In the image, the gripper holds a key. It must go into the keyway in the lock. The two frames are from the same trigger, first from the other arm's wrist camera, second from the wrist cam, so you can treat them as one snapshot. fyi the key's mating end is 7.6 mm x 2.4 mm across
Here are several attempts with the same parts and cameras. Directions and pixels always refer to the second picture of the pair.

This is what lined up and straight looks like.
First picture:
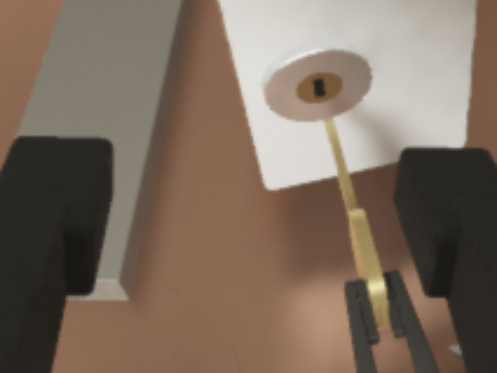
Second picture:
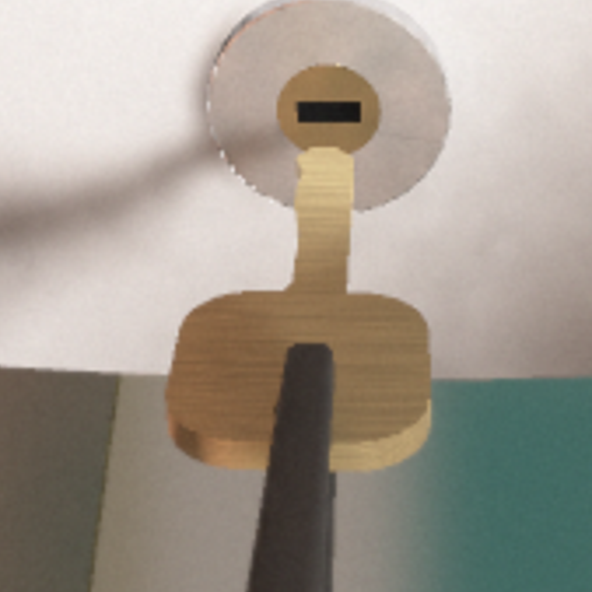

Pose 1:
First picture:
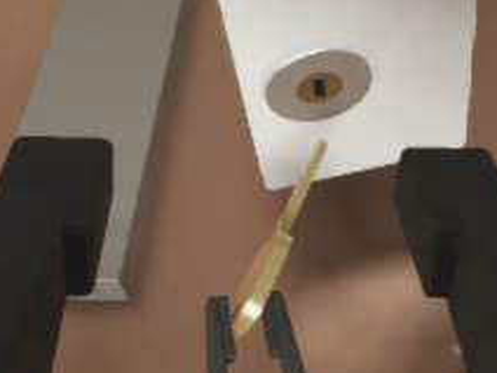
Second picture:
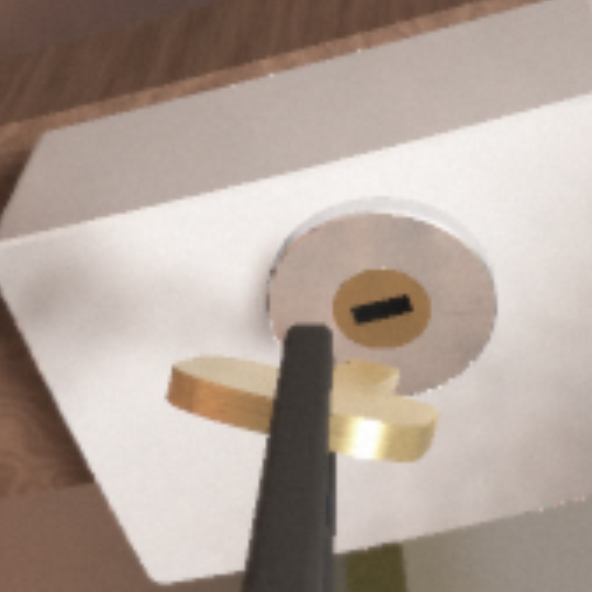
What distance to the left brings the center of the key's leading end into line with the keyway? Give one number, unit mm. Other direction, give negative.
-1.1

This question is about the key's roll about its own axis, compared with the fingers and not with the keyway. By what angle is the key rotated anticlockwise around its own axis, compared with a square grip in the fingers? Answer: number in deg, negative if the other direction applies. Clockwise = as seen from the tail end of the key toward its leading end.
-8

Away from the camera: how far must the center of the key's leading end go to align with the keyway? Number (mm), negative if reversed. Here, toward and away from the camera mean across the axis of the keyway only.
2.4

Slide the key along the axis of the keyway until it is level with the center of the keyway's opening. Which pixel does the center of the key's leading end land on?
[374, 295]

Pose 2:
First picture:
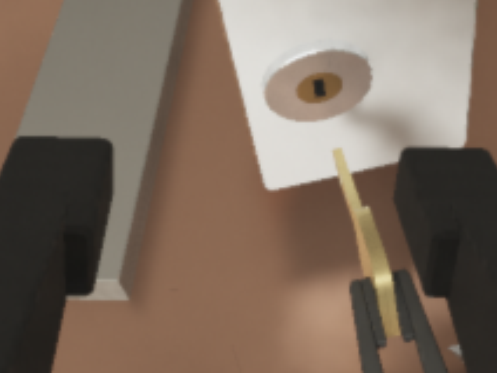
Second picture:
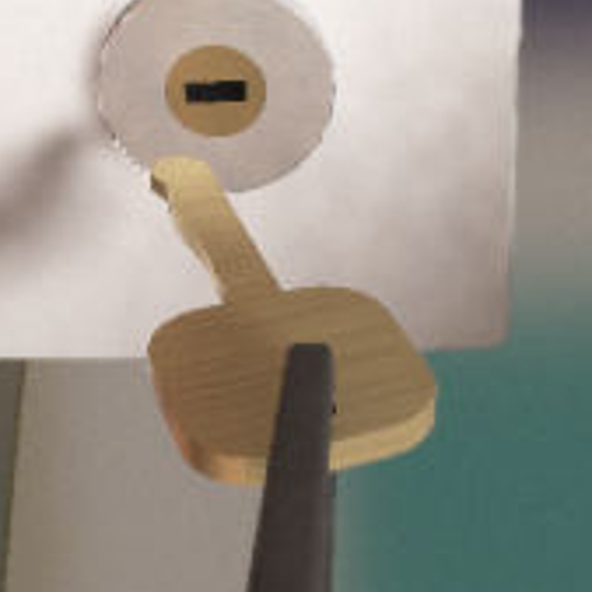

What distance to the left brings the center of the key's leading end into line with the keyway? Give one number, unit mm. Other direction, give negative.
-4.7

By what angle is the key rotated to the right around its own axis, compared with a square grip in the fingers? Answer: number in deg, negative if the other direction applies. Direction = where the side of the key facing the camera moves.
0

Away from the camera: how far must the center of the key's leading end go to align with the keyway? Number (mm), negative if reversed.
-1.1

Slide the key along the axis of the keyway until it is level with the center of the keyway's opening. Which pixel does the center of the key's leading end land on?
[179, 95]

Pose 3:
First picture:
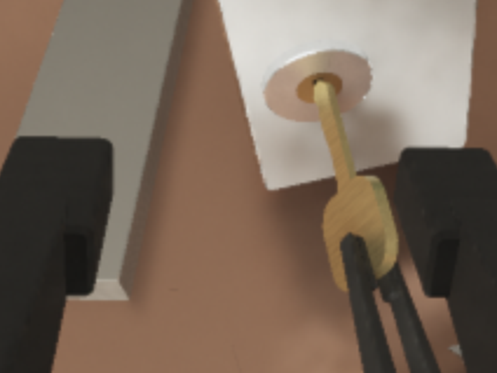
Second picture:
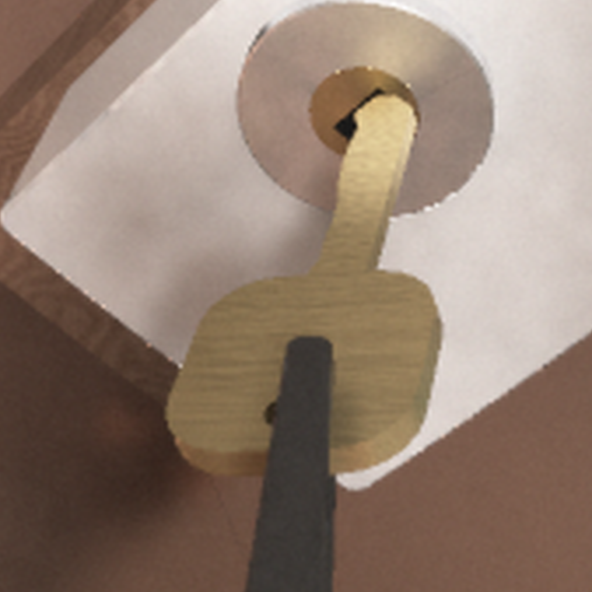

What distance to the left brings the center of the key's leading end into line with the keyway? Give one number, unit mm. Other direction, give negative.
2.5

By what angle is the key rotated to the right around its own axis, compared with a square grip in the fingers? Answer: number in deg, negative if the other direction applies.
-12

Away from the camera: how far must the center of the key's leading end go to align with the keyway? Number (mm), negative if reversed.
3.3

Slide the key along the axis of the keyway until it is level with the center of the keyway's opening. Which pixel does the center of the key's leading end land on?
[389, 96]
